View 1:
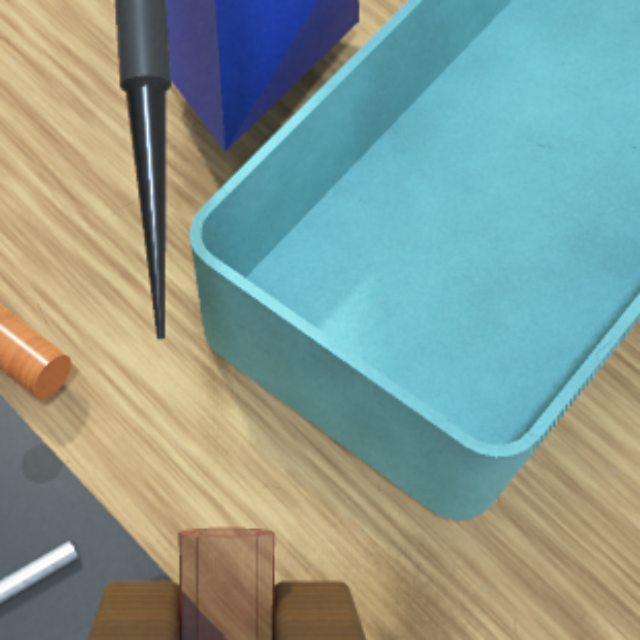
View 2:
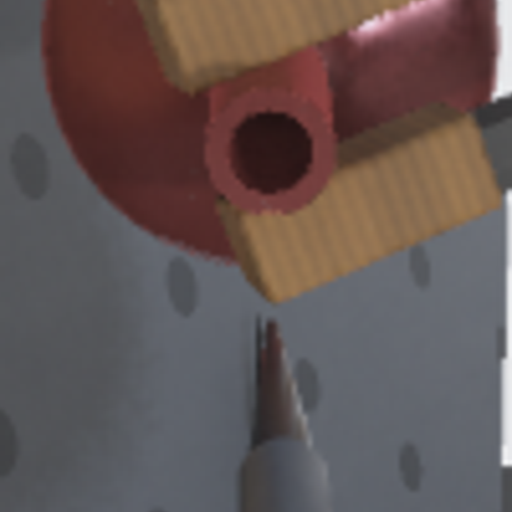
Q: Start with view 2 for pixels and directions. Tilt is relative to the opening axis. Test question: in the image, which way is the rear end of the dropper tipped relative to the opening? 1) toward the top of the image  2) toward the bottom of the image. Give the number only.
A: 2
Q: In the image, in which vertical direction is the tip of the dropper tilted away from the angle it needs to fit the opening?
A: Up
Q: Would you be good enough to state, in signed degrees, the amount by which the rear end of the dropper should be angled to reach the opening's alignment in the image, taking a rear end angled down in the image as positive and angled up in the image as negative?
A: -3°
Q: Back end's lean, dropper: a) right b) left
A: a
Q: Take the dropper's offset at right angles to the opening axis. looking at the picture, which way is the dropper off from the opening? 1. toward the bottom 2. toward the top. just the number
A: 1
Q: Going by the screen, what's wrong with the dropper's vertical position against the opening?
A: It's low
